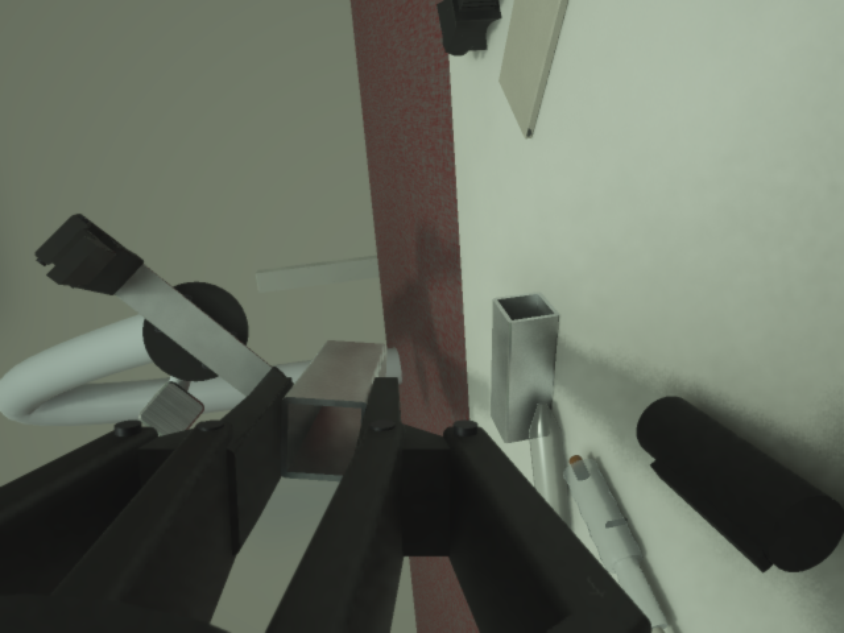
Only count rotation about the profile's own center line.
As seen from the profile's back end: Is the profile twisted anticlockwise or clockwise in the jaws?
Clockwise

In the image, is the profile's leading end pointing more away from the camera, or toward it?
Away

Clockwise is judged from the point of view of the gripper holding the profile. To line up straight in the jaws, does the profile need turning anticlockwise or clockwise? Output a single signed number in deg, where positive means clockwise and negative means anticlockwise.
-3.7
